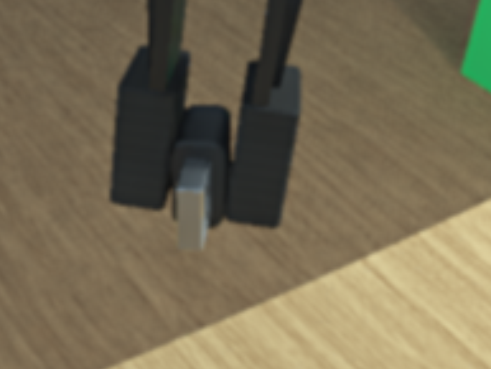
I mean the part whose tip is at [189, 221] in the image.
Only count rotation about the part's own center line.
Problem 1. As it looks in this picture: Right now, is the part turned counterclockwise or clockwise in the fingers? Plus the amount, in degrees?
Counterclockwise, 6 degrees
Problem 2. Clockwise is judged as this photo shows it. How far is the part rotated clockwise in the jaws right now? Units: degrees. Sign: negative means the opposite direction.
-6
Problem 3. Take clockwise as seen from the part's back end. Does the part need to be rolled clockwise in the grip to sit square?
No
